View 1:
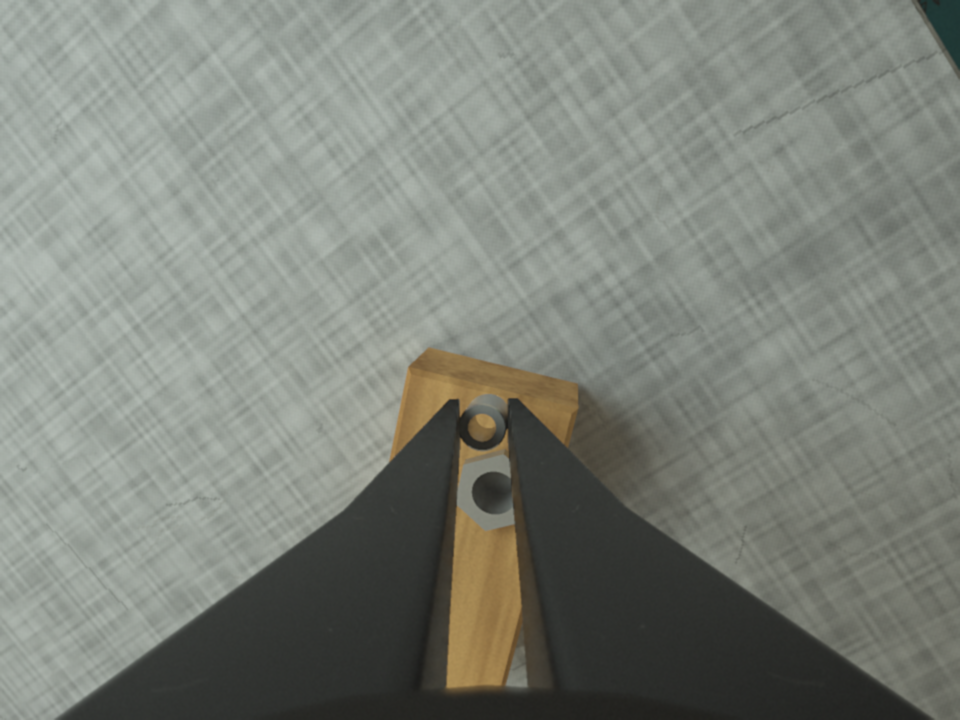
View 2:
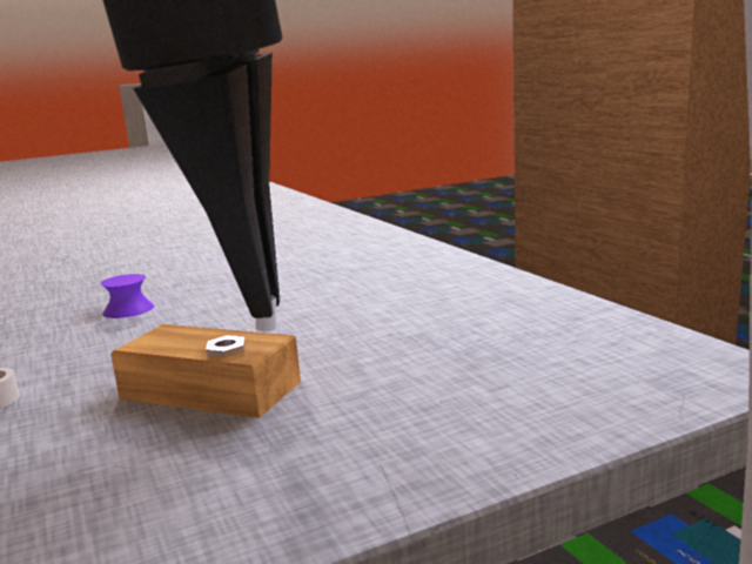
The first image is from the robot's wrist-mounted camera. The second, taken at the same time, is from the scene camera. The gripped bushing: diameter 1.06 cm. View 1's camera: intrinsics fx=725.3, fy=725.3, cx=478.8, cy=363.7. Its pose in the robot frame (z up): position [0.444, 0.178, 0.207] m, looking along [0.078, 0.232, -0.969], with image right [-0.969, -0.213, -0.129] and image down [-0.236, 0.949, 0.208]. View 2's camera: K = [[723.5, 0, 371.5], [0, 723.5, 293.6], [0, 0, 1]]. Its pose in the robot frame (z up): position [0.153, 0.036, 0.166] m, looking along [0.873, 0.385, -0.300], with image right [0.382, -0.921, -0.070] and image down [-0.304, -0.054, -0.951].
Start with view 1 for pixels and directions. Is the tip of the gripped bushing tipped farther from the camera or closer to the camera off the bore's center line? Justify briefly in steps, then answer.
If it were straight, the gripped bushing would be seen about 17° from end-on
It's seen about 10° from end-on
Its rear end leans 17 - 10 = 7° closer to the camera, so its tip points farther from the camera
=> Farther

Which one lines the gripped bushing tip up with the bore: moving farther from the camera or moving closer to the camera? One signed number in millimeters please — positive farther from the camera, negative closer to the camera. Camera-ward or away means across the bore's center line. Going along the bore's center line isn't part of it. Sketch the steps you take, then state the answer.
View 1: tip at (488, 415), bore at (494, 493)
View 2: tip at (265, 327), bore at (225, 343)
Let g be the gap along the axis, d the offset away from view 1's camera, and s the offset to the right in view 1
s ≈ -7.6 mm
In view 1 it looks -17.2 mm out along the axis: 0.39 g + 0.92 d + 0.05 s = -17.2
In view 2 it looks 4.7 mm out along the axis: 0.94 g + 0.23 d - 0.26 s = 4.7
Solving: g = 8.2 mm, d = -21.8 mm
=> +21.8

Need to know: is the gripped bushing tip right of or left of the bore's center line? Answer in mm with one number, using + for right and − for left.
-7.6
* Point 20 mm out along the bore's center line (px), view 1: (484, 526)
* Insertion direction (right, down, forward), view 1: [0.13, -0.21, 0.97]
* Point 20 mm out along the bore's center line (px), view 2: (220, 307)
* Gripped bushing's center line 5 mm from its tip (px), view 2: (265, 318)
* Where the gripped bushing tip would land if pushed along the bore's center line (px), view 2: (267, 342)
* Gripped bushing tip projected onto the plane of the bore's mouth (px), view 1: (492, 406)
